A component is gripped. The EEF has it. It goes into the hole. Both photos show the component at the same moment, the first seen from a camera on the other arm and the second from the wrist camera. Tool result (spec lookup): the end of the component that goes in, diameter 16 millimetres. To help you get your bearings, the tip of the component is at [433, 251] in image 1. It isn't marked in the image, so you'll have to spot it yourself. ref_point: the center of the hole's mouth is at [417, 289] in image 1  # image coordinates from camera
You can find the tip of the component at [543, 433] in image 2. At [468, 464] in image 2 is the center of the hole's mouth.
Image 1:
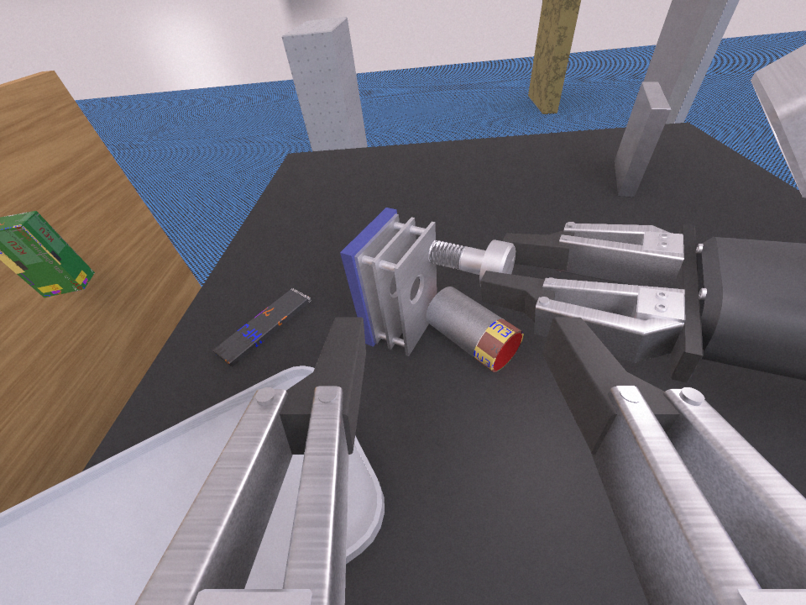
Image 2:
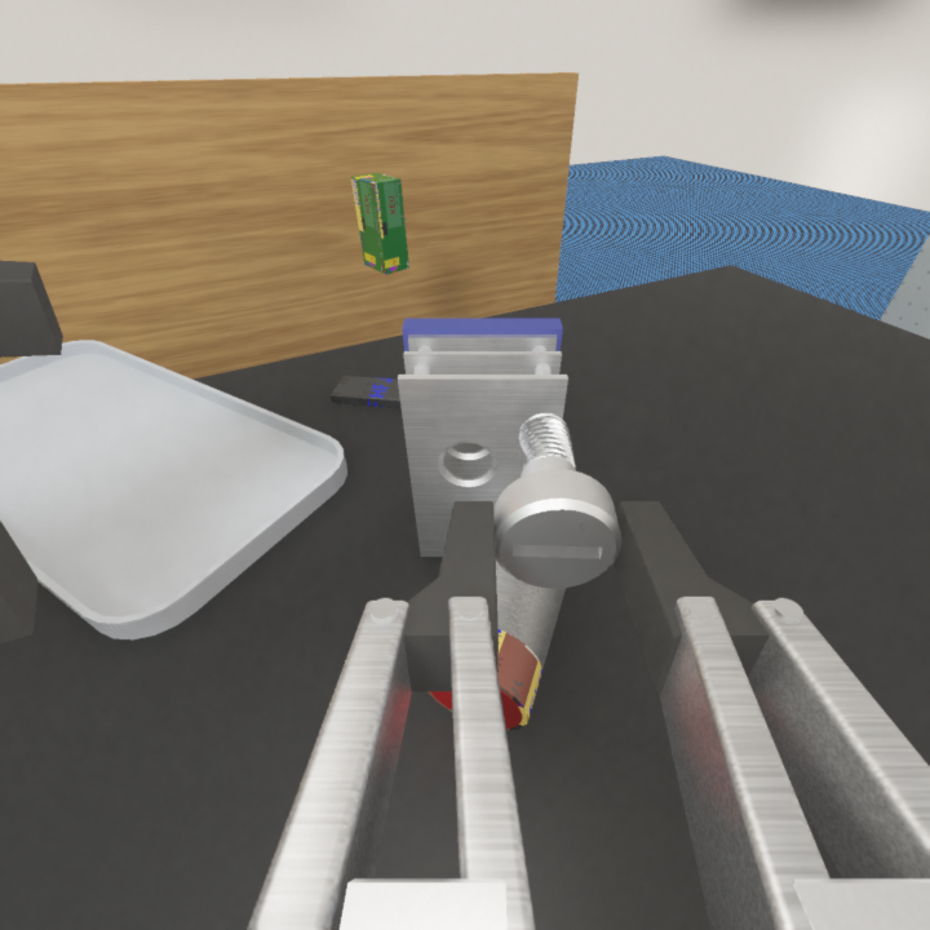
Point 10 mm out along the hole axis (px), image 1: [431, 293]
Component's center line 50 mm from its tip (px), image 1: [507, 268]
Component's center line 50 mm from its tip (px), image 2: [556, 549]
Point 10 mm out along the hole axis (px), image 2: [467, 484]
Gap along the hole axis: 0.7 mm
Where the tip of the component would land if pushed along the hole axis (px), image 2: [543, 431]
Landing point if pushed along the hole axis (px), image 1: [432, 251]
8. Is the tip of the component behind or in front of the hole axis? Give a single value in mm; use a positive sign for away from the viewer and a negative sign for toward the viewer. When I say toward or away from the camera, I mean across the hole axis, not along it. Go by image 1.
8.1
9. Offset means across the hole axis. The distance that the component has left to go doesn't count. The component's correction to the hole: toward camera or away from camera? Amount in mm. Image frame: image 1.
Toward camera, 8.1 mm.
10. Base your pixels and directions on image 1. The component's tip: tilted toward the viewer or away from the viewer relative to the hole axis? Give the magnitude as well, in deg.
Away, 4 deg
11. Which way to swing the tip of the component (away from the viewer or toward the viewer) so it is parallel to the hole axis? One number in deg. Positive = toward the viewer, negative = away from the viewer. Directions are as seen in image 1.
4
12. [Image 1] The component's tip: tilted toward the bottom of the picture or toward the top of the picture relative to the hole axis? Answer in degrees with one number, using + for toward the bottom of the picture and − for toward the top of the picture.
1
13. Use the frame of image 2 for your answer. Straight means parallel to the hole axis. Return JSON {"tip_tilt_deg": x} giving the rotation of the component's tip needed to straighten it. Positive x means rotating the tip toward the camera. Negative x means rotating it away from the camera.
{"tip_tilt_deg": 3}
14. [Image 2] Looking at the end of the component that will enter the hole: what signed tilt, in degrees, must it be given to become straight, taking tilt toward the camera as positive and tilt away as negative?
3°
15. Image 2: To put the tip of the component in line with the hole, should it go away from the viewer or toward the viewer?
Away
